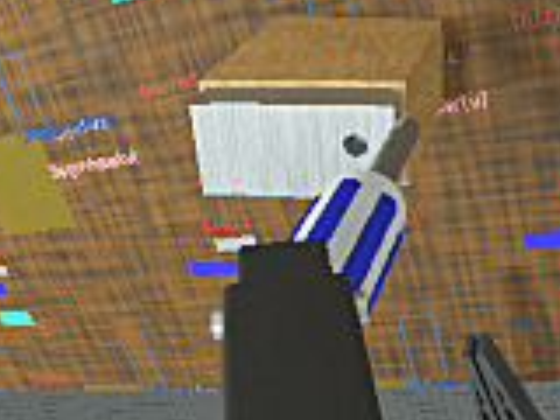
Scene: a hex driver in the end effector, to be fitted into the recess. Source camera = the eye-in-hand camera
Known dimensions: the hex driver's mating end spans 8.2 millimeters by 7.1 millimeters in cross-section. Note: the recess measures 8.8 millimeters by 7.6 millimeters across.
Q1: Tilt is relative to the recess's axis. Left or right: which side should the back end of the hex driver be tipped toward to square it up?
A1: Right
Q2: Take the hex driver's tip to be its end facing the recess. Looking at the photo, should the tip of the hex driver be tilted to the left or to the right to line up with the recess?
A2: To the left.
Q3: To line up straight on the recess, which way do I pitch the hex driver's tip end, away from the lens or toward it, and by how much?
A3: Away from the lens, 1.7°
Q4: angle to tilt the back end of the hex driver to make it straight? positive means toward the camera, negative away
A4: +1.7°
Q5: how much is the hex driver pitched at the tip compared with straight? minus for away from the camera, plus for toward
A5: +1.7°
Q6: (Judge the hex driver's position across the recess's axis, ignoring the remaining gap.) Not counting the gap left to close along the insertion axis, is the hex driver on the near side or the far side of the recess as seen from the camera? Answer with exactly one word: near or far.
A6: near
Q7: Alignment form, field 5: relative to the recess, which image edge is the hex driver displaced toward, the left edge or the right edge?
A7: Right edge
